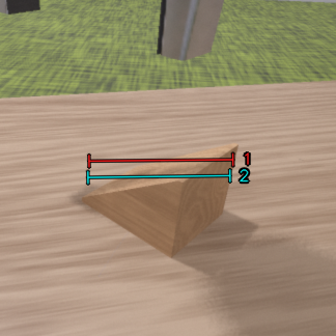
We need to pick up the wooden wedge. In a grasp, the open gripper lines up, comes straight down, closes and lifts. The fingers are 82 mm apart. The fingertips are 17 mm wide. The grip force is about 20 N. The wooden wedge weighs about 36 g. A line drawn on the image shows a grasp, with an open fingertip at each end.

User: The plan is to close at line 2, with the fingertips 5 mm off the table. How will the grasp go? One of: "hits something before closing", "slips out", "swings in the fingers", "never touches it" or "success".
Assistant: slips out
